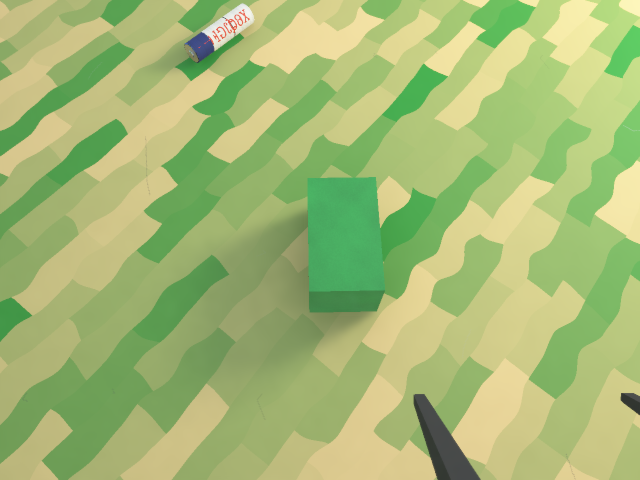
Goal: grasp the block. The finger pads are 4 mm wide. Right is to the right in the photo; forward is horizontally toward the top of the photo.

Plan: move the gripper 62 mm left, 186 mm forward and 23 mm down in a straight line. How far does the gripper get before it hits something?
All the way
